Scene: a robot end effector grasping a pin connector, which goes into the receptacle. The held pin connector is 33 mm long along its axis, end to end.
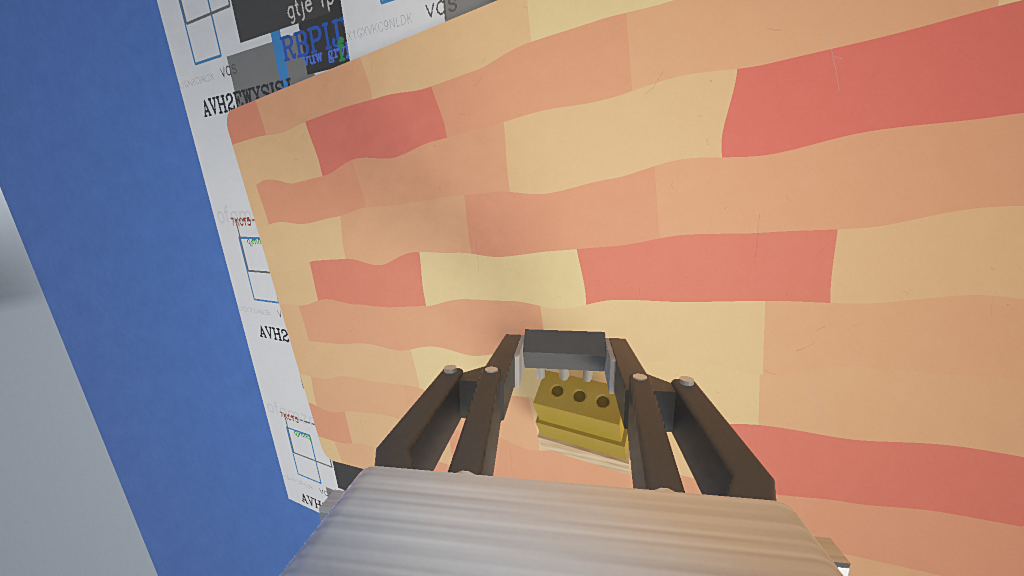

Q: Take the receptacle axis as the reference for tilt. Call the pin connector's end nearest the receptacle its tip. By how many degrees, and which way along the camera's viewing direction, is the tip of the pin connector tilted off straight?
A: 4° away from the camera
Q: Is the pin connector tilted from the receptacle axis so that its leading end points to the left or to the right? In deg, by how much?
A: Left, 8°
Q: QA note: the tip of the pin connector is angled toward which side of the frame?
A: Left
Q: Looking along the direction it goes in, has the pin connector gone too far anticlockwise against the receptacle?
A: Yes
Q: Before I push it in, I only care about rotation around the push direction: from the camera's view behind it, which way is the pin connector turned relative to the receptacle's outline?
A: Counterclockwise
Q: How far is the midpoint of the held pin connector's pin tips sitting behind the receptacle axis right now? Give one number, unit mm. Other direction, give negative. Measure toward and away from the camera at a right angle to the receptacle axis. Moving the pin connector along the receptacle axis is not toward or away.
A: 9
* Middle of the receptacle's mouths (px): [579, 395]
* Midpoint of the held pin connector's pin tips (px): [563, 376]
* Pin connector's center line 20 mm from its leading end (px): [564, 356]
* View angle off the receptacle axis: 28°
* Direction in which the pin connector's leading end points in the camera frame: [0.09, 0.65, 0.75]
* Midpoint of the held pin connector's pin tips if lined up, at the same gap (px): [577, 389]
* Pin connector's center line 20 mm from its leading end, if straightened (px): [557, 355]
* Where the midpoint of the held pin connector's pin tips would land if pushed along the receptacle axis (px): [565, 382]
